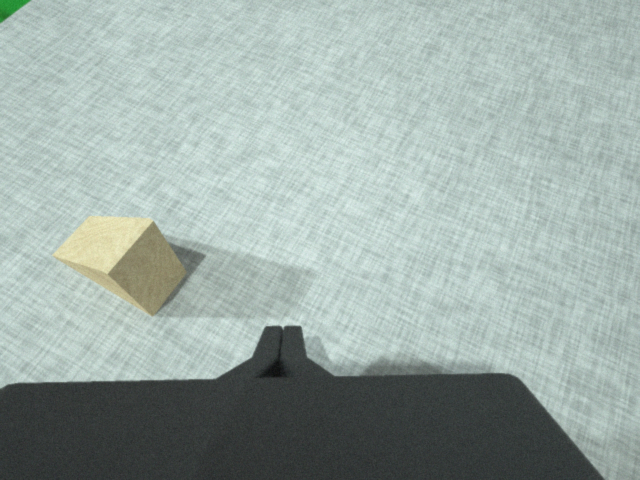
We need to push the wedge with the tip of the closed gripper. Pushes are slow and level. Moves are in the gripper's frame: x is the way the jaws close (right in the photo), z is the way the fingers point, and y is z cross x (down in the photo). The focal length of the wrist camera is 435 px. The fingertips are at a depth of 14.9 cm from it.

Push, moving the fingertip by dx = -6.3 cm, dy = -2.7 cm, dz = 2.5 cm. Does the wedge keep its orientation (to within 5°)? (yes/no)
yes

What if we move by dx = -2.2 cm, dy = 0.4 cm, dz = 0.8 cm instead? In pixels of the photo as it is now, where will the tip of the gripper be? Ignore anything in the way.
[224, 345]
